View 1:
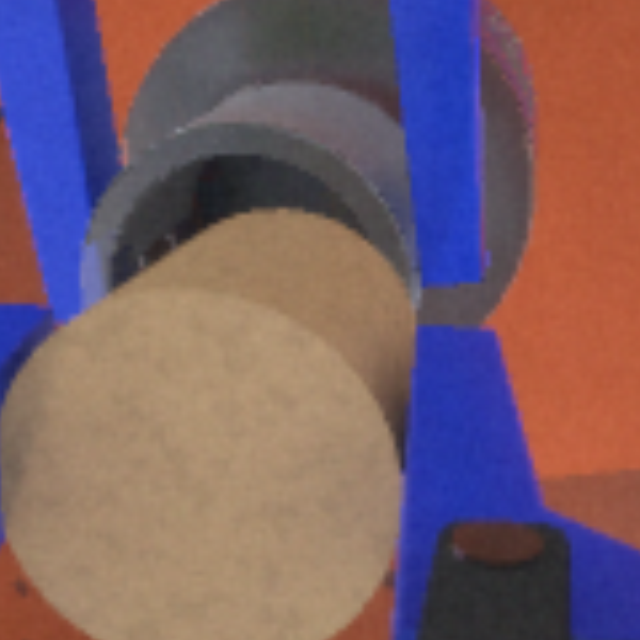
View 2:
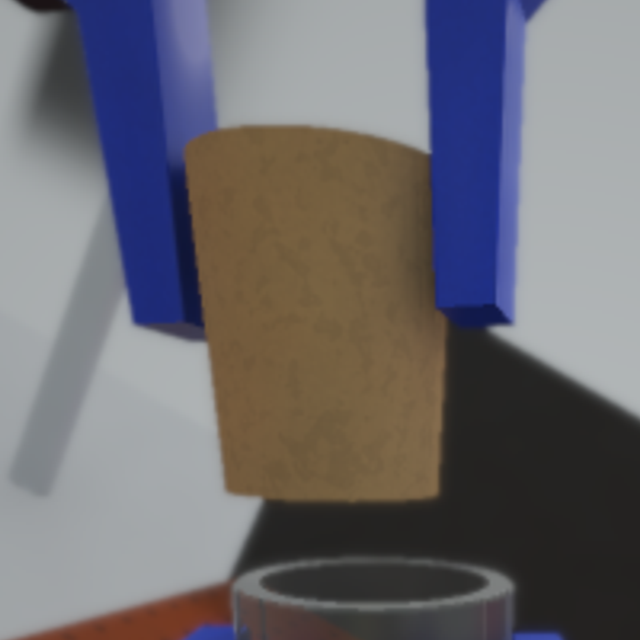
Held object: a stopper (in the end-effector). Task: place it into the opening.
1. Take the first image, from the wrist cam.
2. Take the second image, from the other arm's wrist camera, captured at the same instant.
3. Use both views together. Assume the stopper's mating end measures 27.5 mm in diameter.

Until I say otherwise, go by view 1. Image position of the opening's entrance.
[245, 292]
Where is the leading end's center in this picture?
[284, 343]
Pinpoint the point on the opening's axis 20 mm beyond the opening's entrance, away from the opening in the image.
[199, 350]
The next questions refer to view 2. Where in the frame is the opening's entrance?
[376, 579]
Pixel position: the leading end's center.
[334, 492]
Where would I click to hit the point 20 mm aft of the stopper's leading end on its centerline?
[328, 318]
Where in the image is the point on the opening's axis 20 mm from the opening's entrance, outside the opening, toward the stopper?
[373, 411]
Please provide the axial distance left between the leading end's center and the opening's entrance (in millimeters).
10 mm
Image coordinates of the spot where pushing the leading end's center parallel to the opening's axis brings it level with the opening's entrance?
[337, 574]
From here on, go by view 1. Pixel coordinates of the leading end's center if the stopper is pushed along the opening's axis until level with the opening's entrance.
[301, 313]
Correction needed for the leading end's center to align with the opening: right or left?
left
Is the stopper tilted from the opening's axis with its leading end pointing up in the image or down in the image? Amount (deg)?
up, 0.1°
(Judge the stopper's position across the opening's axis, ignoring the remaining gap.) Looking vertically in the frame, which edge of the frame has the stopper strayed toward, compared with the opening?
The bottom edge
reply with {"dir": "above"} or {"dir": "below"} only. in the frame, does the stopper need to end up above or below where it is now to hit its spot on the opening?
{"dir": "above"}
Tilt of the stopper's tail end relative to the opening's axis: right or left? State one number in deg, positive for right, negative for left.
0.0
